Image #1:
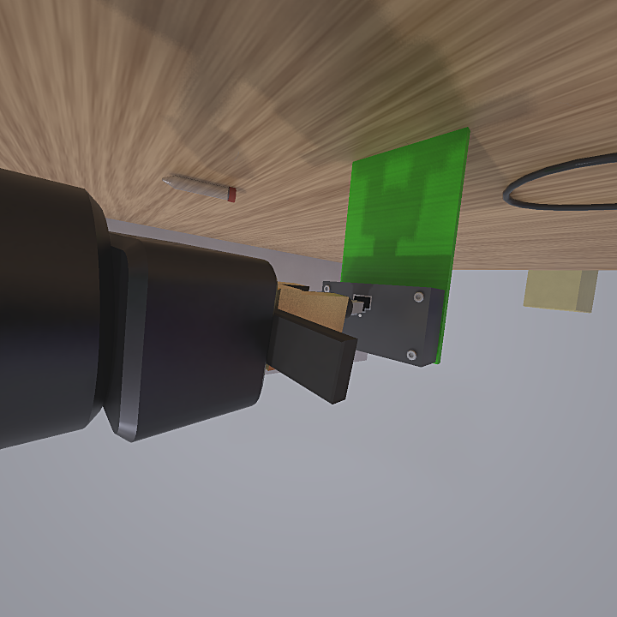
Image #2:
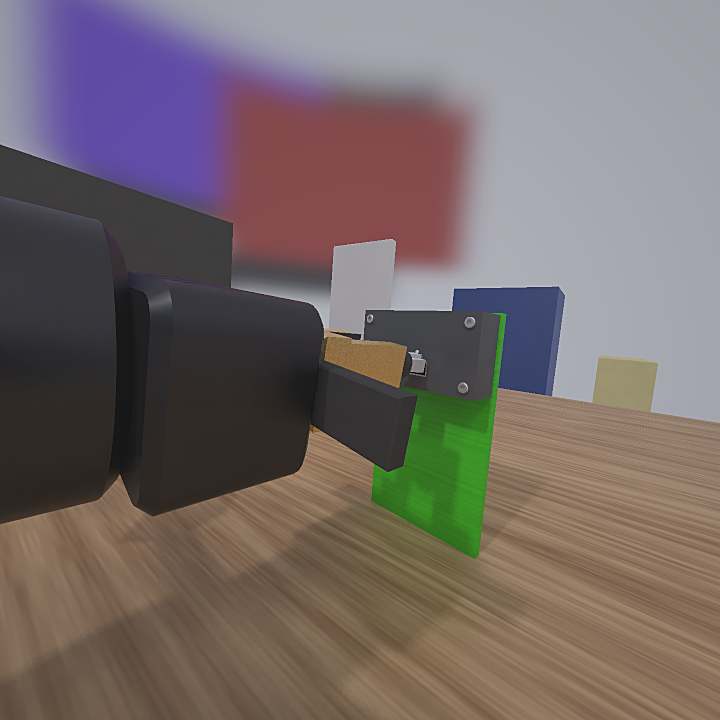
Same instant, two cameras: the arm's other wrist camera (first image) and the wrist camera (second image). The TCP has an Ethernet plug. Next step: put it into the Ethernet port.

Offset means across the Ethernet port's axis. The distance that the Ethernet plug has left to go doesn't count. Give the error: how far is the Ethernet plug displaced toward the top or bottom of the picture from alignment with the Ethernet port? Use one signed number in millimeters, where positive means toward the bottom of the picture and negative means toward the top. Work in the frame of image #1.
+2.3 mm
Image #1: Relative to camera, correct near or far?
Near
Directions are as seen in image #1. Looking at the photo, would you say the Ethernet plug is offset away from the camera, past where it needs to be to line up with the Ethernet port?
Yes
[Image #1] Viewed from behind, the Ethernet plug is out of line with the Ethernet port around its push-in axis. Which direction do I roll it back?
Counterclockwise
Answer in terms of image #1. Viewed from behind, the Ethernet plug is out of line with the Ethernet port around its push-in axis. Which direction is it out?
Clockwise
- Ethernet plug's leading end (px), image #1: [355, 305]
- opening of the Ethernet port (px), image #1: [361, 302]
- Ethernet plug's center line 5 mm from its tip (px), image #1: [350, 305]
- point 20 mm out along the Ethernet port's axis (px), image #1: [342, 300]
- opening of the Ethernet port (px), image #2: [416, 367]
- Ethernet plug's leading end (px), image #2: [416, 363]
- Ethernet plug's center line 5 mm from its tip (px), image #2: [410, 363]
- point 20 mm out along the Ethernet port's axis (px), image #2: [393, 368]
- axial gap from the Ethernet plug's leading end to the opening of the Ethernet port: 3.6 mm
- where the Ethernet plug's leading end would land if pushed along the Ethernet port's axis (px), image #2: [419, 363]
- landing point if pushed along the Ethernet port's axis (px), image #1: [358, 305]
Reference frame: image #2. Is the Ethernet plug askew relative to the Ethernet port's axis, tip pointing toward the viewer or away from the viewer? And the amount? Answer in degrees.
0°
